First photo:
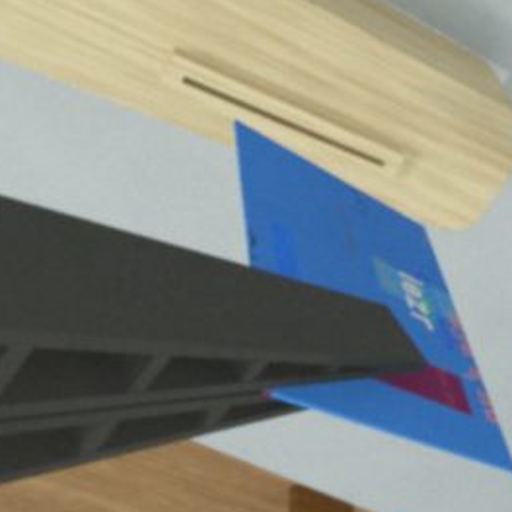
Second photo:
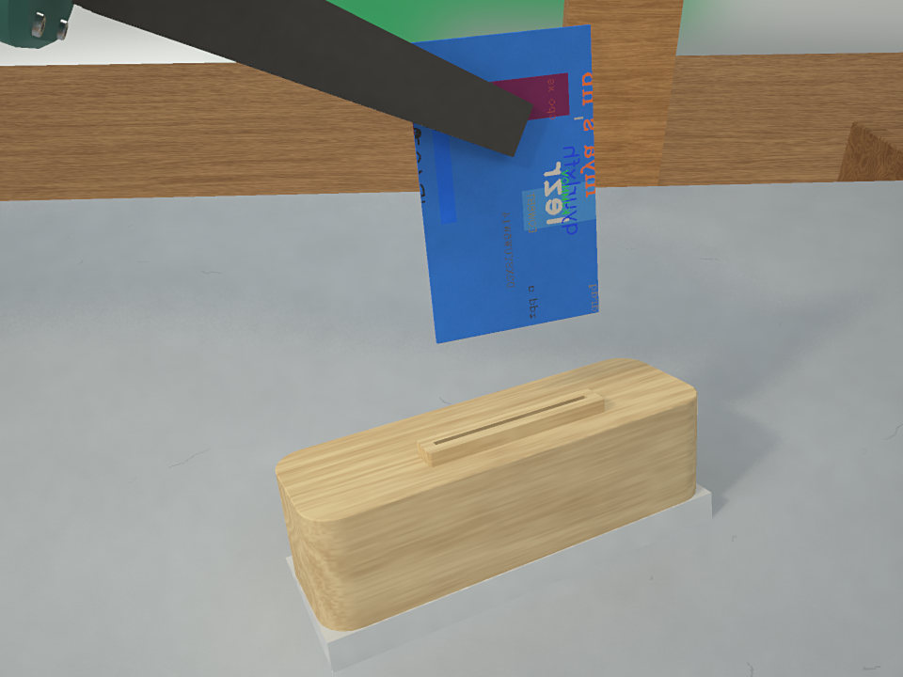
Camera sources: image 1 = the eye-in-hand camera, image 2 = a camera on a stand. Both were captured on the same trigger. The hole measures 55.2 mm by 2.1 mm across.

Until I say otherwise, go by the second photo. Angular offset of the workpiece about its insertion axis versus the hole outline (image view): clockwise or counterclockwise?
clockwise
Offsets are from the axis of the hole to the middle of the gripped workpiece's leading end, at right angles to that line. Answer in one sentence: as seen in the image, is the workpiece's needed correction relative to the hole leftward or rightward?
Its needed correction is leftward.
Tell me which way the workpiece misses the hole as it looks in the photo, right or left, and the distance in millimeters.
Right, 4.0 millimeters
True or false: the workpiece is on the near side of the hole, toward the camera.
False
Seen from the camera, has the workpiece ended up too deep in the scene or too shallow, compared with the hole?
Too deep
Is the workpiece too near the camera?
No
